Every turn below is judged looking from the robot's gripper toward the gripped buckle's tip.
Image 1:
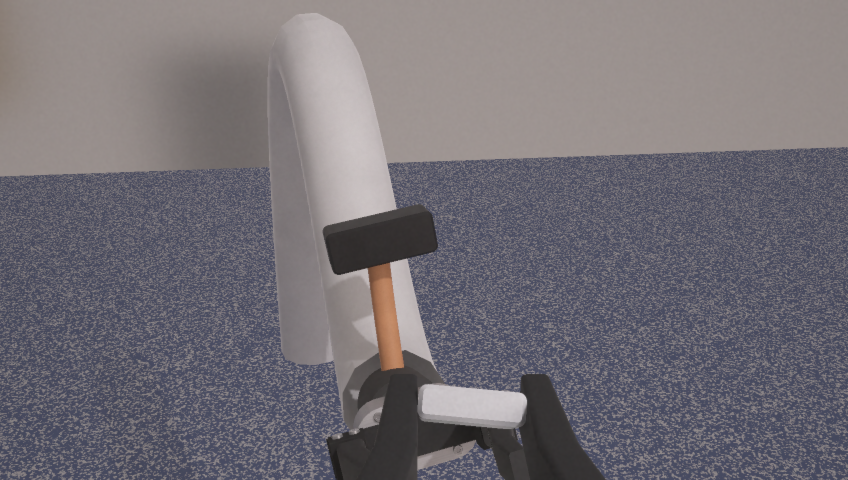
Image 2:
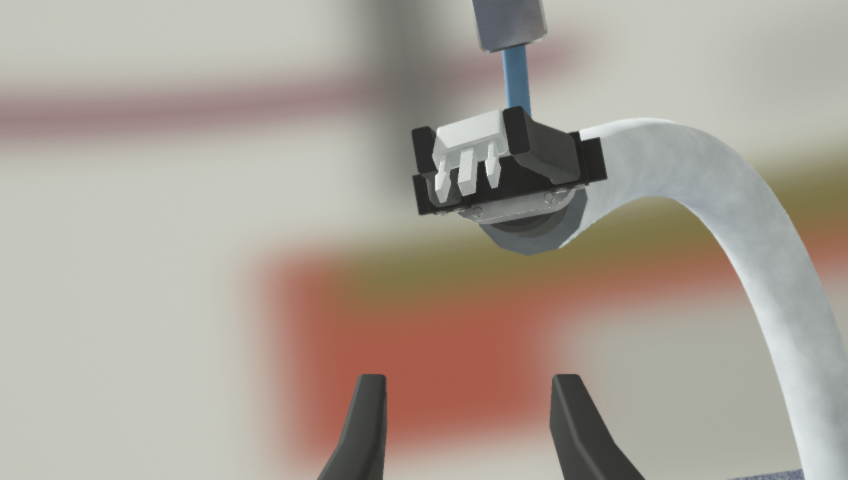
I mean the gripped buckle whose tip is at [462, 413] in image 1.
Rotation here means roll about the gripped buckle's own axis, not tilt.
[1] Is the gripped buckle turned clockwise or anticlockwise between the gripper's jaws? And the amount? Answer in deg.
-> clockwise, 5.2 degrees
